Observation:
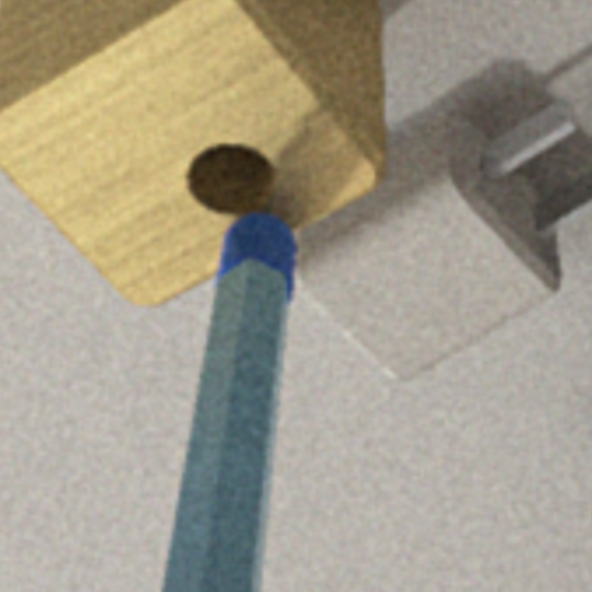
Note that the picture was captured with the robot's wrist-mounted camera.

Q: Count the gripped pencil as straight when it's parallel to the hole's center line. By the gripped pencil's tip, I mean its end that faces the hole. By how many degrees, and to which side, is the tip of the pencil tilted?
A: 2.2° to the right

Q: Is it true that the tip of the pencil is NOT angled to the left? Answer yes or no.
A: yes

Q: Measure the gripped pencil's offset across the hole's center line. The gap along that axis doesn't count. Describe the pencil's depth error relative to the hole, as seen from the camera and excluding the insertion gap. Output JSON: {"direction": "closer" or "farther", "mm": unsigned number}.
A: {"direction": "farther", "mm": 9}

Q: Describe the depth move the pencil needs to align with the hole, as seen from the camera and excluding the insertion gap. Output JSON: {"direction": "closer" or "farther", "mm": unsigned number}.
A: {"direction": "closer", "mm": 9}

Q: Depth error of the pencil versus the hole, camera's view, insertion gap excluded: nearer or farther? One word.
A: farther

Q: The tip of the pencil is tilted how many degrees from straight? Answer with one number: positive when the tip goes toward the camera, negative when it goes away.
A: -14.1°

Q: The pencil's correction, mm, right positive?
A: -4 mm

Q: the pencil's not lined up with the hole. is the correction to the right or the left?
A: to the left

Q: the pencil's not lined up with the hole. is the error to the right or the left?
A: to the right
